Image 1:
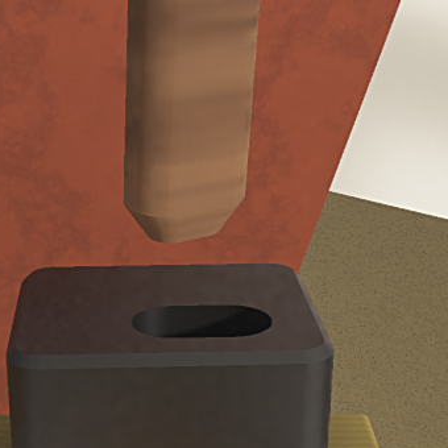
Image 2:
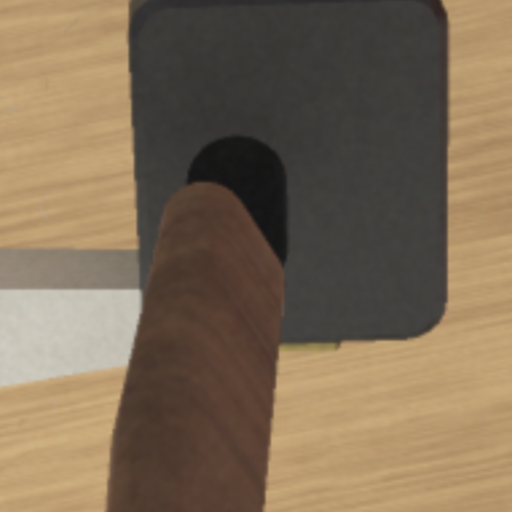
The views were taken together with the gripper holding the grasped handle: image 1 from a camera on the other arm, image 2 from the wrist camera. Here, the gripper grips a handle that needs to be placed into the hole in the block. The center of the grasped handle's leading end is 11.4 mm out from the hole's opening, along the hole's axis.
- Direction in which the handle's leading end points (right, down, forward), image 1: [-0.04, 0.89, 0.46]

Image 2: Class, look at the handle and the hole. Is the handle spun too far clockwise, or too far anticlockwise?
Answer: anticlockwise

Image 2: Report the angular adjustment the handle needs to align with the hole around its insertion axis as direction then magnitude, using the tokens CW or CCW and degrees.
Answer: CW 30

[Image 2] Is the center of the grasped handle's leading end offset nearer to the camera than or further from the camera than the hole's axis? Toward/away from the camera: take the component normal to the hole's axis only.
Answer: Nearer
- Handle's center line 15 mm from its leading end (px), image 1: [189, 101]
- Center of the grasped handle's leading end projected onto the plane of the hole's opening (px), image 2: [223, 194]
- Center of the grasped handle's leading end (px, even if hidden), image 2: [226, 234]
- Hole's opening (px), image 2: [237, 215]
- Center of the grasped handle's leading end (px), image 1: [183, 231]

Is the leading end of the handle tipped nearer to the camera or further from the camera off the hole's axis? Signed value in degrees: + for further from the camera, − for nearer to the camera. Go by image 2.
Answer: -2
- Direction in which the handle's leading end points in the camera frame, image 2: [0.06, -0.41, 0.91]
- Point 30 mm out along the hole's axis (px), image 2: [249, 332]
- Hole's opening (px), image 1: [201, 320]

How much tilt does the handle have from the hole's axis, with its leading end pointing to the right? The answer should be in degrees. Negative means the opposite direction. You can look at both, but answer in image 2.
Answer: 5

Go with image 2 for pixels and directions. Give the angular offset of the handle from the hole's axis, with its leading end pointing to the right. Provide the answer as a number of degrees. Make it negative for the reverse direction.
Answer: 5
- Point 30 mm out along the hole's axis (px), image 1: [204, 62]
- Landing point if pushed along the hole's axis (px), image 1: [182, 325]

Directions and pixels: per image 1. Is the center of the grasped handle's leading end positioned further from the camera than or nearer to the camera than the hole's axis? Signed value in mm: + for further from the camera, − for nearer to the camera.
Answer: -1.5

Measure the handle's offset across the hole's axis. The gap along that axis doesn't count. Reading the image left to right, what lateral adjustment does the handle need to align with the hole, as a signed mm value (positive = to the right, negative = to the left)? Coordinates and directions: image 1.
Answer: +2.2 mm

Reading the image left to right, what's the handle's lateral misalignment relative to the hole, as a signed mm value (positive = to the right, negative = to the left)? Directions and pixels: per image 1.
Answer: -2.2 mm
